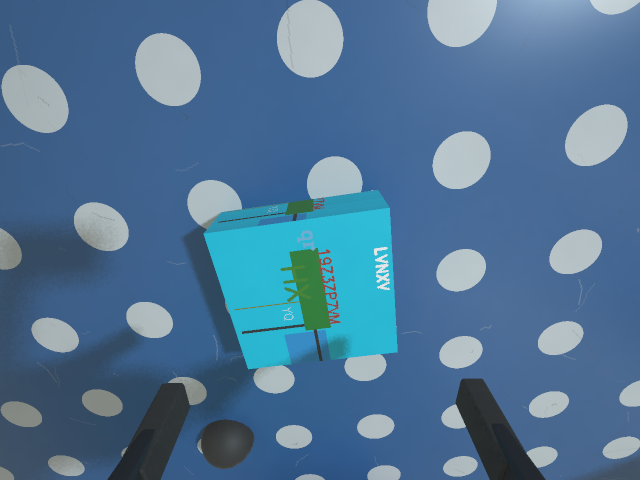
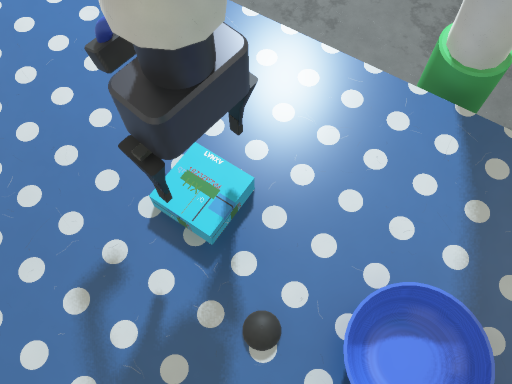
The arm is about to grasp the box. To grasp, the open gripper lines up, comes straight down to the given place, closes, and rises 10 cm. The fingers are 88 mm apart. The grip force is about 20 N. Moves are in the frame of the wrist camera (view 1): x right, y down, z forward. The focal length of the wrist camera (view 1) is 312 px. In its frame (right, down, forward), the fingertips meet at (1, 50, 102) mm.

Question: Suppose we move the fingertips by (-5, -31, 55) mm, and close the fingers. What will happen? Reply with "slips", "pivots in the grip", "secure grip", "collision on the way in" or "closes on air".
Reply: secure grip

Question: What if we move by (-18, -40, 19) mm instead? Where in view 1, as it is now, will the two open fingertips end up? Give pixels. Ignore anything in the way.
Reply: (161, 267) and (388, 263)

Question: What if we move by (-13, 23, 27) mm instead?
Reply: (184, 418) and (397, 414)
